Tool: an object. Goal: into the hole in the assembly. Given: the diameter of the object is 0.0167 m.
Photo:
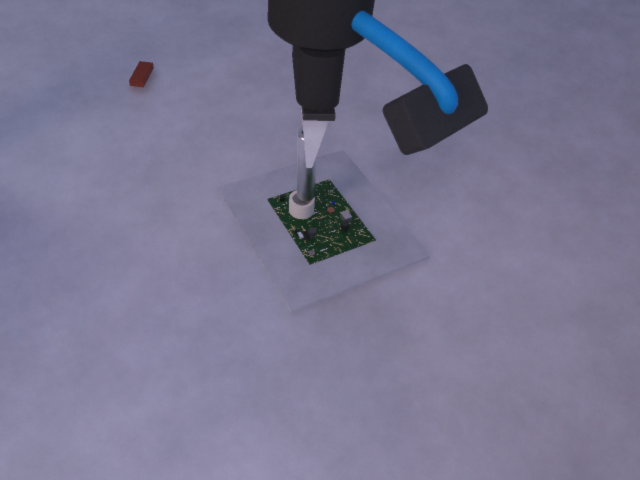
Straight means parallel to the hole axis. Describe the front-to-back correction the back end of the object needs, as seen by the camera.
Leaning away from the camera

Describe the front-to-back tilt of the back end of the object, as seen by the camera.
Leaning toward the camera

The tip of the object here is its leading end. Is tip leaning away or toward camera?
away

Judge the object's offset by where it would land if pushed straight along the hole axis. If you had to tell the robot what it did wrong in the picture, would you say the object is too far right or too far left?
I'd say it's too far right.
